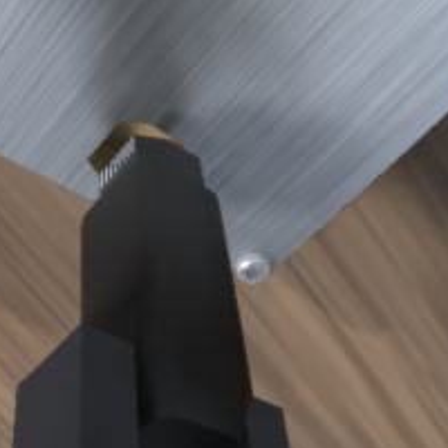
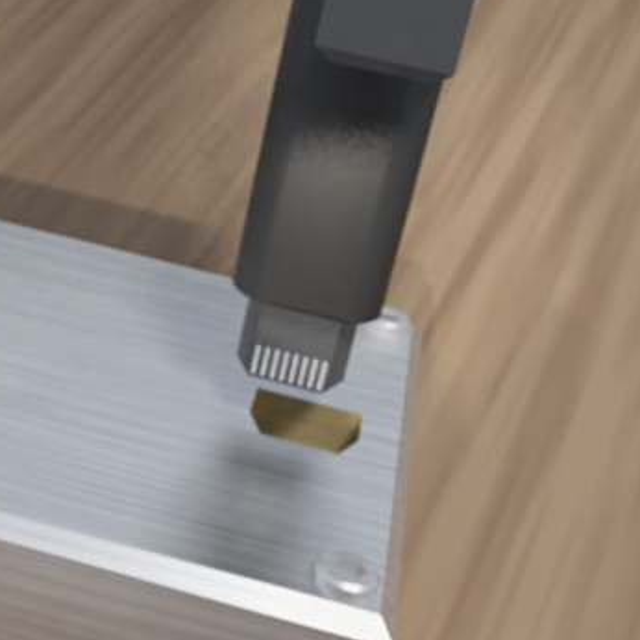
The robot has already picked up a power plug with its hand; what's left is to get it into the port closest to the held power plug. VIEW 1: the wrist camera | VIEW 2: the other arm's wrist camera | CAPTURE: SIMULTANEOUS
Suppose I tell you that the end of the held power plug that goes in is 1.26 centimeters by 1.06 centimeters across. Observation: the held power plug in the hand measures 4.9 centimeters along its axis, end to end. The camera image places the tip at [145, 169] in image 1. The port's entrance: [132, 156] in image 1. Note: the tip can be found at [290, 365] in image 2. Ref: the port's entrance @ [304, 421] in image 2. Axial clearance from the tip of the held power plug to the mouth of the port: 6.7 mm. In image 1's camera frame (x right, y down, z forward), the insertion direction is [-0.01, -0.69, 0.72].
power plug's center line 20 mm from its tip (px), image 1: [154, 264]
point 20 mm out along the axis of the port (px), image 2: [344, 267]
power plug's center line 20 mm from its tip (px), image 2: [328, 205]
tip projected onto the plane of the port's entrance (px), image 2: [278, 415]
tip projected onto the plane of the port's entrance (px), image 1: [143, 142]

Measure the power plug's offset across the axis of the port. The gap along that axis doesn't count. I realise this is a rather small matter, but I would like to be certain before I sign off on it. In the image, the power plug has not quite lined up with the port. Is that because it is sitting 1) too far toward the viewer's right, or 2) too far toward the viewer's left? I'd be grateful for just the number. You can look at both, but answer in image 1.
1

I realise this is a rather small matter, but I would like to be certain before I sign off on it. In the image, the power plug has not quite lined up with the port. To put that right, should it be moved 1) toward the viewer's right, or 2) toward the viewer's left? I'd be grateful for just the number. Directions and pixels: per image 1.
2

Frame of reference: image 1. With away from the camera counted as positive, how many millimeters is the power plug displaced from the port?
-2.6 mm

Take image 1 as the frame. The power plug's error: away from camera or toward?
Toward the camera.

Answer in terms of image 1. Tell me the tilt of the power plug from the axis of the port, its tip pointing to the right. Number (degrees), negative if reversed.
-0.6

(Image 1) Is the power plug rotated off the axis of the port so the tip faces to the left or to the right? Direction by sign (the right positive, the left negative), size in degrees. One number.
-0.6

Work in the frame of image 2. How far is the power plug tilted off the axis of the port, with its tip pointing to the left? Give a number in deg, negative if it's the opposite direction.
-0.2
